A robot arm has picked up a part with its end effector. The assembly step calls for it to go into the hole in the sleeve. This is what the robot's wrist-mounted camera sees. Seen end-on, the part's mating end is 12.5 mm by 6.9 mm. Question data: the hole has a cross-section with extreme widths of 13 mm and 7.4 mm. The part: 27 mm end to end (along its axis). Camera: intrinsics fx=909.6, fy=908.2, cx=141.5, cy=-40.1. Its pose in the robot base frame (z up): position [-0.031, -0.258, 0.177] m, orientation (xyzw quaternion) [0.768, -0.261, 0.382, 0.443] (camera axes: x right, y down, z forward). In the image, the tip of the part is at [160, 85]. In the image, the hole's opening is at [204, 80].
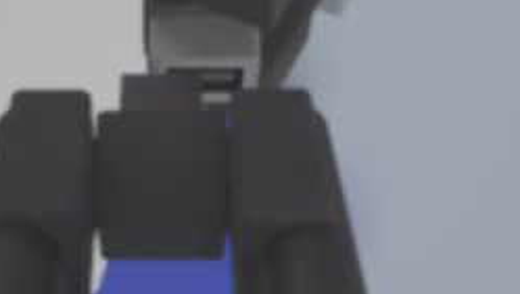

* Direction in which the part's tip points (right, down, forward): [0.01, -0.71, 0.70]
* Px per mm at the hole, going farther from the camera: 3.7
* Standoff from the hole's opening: 4 mm

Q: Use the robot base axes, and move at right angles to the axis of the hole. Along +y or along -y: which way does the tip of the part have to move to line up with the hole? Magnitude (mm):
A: 4 mm -y

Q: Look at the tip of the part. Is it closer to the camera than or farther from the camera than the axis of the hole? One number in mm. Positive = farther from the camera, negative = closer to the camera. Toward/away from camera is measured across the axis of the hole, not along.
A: -5

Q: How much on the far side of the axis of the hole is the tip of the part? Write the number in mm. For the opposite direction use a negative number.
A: -5
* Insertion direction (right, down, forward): [0.01, -0.71, 0.70]

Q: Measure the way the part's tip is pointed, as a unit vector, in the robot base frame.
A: [0.78, -0.28, -0.56]

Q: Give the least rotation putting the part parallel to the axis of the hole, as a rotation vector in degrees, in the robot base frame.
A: [0, 0, 0]
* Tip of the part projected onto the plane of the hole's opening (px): [160, 64]
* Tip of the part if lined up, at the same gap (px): [205, 101]

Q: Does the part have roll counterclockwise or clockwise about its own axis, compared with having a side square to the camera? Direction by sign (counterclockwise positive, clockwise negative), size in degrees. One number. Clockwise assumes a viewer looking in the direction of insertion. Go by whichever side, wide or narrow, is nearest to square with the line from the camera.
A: 0.0
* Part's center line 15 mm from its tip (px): [161, 169]
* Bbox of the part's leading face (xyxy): [119, 72, 201, 99]
